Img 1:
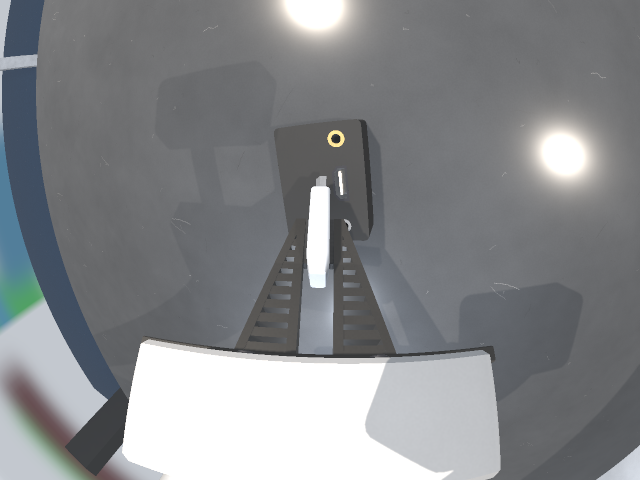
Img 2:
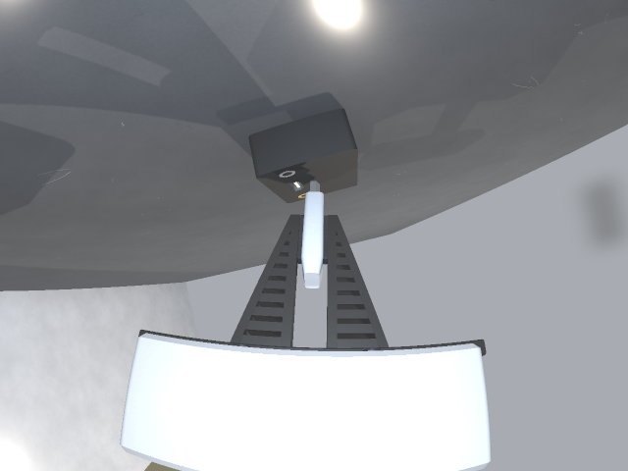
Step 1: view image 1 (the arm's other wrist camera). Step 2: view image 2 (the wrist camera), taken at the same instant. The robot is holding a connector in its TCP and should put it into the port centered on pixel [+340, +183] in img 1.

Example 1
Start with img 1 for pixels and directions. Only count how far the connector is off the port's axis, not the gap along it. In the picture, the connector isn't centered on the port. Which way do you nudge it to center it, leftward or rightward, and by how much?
Rightward, 7.9 mm
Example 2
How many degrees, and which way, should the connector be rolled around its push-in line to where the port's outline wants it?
11° counterclockwise.
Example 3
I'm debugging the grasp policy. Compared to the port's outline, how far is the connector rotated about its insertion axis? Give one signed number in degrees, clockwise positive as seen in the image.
11°
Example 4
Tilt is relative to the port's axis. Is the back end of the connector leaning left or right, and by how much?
Right, 13°
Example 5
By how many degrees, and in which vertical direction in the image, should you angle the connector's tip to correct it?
30° down
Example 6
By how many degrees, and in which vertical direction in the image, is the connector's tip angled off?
30° up
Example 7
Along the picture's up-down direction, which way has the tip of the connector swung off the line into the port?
Upward
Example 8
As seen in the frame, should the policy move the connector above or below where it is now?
Above
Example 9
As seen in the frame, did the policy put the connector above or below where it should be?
Below
